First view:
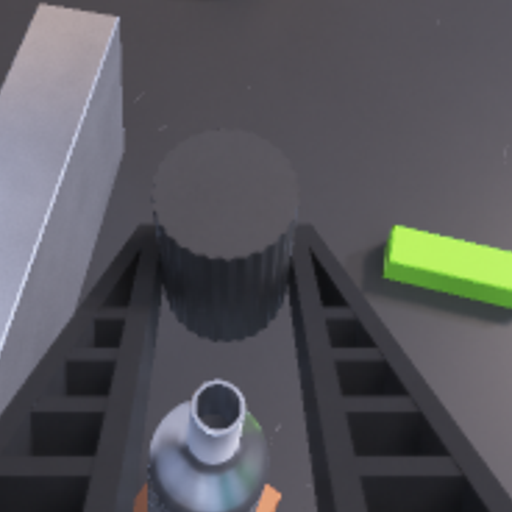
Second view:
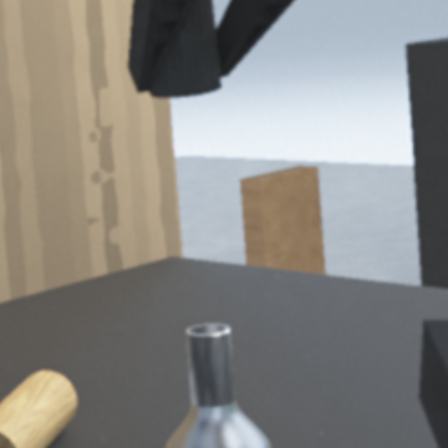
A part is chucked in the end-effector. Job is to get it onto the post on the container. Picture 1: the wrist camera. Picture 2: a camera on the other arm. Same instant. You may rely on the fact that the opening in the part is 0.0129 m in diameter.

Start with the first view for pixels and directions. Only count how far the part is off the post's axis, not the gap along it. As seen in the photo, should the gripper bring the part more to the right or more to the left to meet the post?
It should bring it more to the right.

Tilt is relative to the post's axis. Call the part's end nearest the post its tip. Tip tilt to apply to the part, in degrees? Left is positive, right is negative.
+3°

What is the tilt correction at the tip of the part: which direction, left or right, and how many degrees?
Left, 3°

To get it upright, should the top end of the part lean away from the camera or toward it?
away

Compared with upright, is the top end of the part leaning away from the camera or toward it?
toward

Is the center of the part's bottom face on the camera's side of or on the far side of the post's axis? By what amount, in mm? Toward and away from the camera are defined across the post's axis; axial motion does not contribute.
camera's side, 4.5 mm

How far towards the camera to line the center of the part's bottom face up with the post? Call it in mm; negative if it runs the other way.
-4.5
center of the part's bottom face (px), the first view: [225, 282]
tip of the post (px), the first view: [218, 406]
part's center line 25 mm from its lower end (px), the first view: [225, 201]
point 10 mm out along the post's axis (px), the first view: [221, 387]
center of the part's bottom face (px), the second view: [185, 90]
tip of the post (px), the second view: [207, 329]
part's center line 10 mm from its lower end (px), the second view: [181, 50]
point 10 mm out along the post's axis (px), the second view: [204, 290]
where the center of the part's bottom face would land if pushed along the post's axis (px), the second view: [204, 334]
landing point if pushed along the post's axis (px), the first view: [204, 427]

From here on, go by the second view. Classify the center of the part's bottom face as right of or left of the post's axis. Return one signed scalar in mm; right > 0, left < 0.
-0.9

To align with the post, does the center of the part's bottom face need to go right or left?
right
